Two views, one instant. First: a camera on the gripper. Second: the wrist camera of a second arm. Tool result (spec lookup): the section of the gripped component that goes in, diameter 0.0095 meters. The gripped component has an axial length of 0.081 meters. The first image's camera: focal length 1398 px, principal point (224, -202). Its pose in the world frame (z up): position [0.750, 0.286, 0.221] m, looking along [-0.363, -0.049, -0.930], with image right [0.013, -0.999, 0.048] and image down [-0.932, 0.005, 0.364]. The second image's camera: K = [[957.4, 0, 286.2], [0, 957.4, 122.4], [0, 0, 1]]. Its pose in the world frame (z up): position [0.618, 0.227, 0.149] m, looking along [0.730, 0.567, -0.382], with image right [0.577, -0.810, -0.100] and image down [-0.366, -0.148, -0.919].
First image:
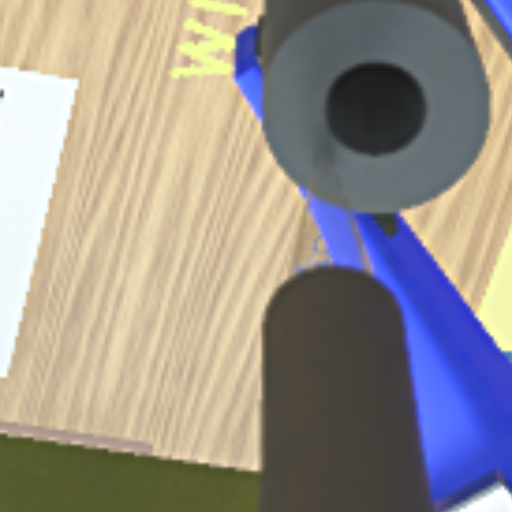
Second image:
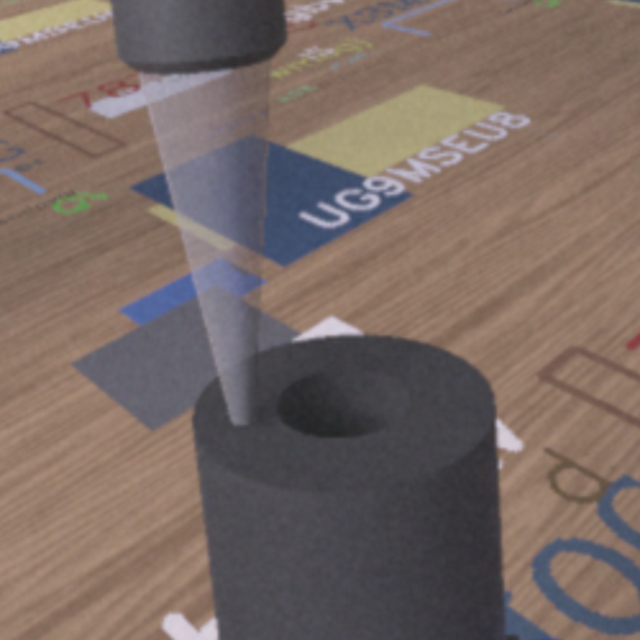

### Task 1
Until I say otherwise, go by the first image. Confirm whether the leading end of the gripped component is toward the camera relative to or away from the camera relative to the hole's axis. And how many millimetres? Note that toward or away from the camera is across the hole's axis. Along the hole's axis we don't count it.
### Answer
5.3 mm away
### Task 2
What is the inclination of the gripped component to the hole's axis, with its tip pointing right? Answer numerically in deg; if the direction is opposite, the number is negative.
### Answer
0
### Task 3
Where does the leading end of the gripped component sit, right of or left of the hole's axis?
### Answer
left
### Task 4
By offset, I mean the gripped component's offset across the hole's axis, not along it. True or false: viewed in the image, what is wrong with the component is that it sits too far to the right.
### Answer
False
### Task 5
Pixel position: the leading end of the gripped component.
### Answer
(323, 161)
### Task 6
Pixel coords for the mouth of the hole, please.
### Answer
(375, 109)
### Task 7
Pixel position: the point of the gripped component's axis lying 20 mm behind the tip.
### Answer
(330, 267)
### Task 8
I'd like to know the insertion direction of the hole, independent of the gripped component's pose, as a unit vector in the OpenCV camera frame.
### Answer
[0.04, -0.23, 0.97]
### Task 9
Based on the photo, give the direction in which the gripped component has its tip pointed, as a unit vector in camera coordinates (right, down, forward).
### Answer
[0.04, -0.23, 0.97]
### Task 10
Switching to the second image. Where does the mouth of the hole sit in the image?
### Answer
(342, 401)
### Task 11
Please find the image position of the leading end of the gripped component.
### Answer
(243, 418)
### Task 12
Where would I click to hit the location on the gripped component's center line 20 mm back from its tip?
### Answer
(216, 171)
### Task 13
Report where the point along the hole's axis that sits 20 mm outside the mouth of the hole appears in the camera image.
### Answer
(322, 158)
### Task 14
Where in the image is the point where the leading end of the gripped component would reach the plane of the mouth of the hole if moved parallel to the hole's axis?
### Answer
(243, 420)
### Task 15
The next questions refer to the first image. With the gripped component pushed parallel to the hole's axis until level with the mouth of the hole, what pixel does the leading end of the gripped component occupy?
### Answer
(323, 160)
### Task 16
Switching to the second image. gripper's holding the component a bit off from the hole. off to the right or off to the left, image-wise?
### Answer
to the left
